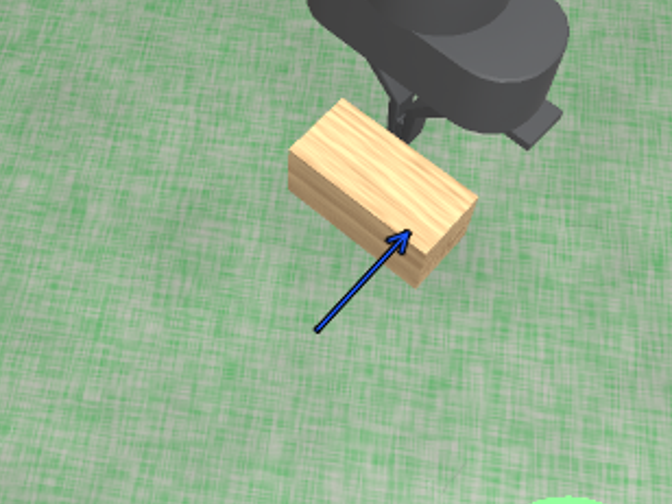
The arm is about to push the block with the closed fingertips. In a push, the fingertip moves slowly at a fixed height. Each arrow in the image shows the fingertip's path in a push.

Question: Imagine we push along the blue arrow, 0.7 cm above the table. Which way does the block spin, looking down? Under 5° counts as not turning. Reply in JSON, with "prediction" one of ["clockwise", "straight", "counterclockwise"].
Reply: {"prediction": "counterclockwise"}
